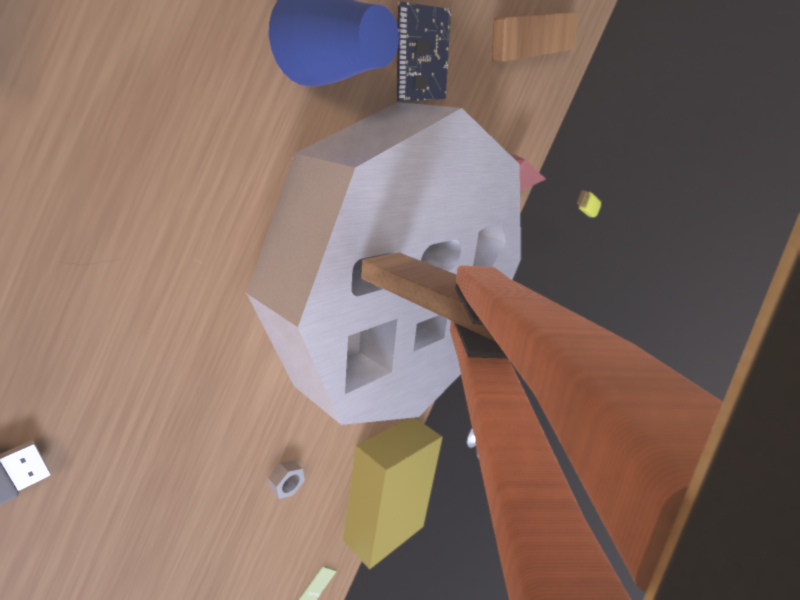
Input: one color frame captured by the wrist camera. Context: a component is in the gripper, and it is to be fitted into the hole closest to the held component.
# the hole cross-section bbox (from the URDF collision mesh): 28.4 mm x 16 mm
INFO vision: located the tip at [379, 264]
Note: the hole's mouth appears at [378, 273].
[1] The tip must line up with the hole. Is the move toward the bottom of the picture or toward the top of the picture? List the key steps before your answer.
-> Tip at [379, 264], hole at [378, 273]
Gap along the axis ≈ 0.2 mm
Pushed straight in, it lands at [379, 264]
Its miss has a component of 8.4 px toward the top of the picture
Scale that way ≈ 2.44 px/mm
Offset = 8.4 / 2.44 = 3.4 mm
Answer: Down
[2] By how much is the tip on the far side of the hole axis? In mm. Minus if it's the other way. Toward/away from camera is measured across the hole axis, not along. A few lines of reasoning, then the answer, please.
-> Tip at [379, 264], hole at [378, 273]
Gap along the axis ≈ 0.2 mm
Pushed straight in, it lands at [379, 264]
Its miss has a component of 2.8 px nearer to the camera
Scale that way ≈ 1.64 px/mm
Offset = 2.8 / 1.64 = 1.7 mm
Answer: -1.7
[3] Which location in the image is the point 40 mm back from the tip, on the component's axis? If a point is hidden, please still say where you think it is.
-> [456, 297]
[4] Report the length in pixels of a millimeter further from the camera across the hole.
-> 1.6
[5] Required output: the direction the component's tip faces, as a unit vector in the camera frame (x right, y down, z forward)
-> [-0.71, -0.34, 0.62]
